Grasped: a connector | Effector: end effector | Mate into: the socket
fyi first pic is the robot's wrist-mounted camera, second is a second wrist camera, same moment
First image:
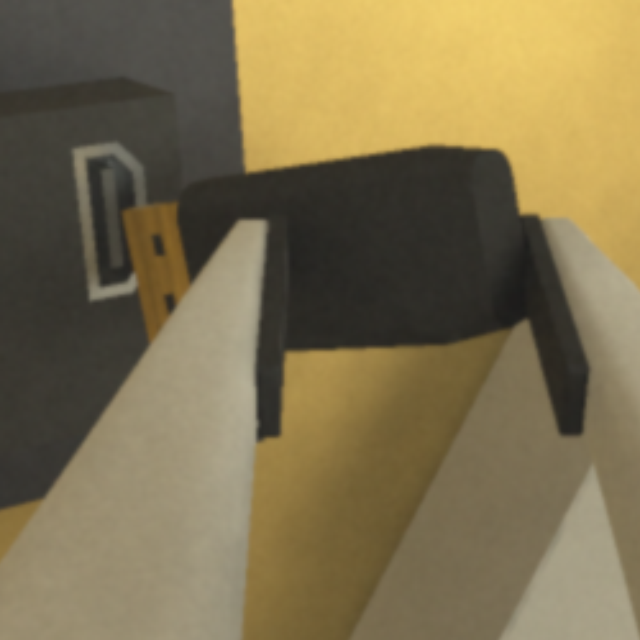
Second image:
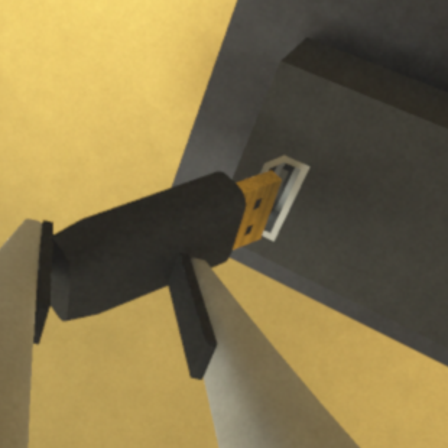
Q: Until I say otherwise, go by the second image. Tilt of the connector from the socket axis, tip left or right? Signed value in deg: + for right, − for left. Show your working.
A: Tip at [263, 201]
30 mm back along its center line: [119, 256]
If it were straight, that would be at [201, 283]
The difference has a component of 95.7 px left
At about 6.24 px/mm, that's 95.7 / 6.24 = 15.3 mm
Its back end leans asin(15.3 / 30) = 31° that way, so its tip points right
=> 31

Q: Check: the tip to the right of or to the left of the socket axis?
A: right

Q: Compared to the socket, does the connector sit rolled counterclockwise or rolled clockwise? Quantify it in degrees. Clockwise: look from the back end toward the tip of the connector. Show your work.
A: Across its tip, its midline runs from [255, 194] to [272, 209]
Matched to the socket, that would run from [255, 194] to [272, 209]
So it's rolled about 0°
=> 0°

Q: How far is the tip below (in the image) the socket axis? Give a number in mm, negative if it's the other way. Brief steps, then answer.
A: Tip at [263, 201], socket at [272, 196]
Gap along the axis ≈ 9.9 mm
Pushed straight in, it lands at [280, 180]
Its miss has a component of 17.2 px toward the top of the picture
Scale that way ≈ 4.9 px/mm
Offset = 17.2 / 4.9 = 3.5 mm
=> -3.5

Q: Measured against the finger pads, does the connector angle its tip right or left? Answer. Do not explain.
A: right
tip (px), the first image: [148, 272]
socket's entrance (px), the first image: [114, 220]
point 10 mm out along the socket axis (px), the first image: [146, 239]
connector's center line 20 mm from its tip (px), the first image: [301, 258]
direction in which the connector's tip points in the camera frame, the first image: [-0.81, 0.07, 0.59]
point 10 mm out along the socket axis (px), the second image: [255, 218]
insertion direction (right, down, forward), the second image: [0.50, -0.47, 0.72]
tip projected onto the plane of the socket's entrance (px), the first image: [117, 251]

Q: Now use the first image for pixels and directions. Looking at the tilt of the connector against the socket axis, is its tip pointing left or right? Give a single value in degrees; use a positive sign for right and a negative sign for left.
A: -28

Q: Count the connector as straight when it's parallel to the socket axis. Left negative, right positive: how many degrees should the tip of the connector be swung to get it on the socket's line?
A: 28°
